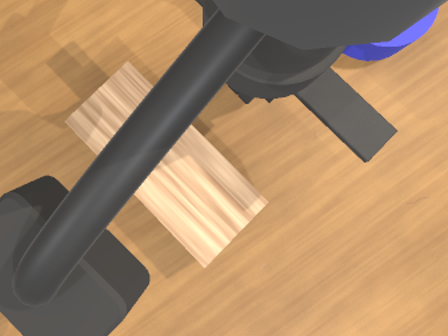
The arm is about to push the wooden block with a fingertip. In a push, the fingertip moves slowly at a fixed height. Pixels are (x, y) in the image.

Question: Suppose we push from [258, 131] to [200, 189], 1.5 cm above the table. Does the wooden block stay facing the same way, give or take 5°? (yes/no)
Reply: no
